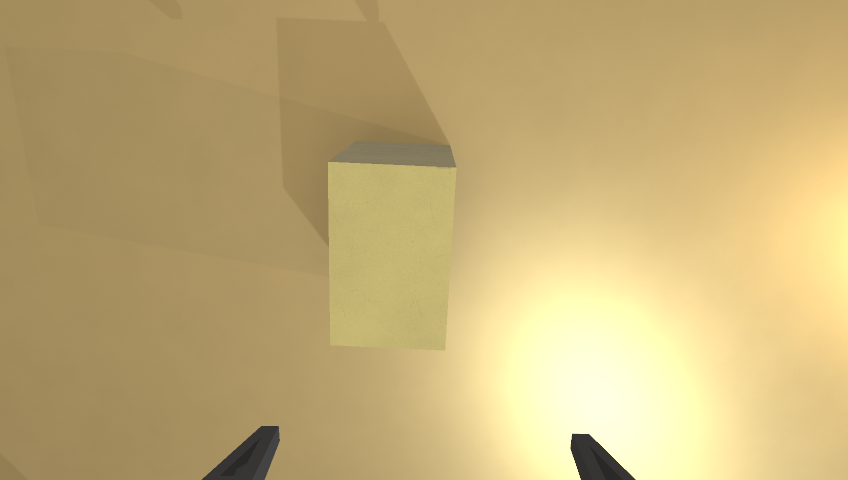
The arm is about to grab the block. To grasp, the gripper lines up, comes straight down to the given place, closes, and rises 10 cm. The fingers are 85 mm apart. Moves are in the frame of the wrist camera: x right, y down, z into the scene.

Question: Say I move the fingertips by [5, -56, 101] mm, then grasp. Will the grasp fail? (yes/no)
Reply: yes
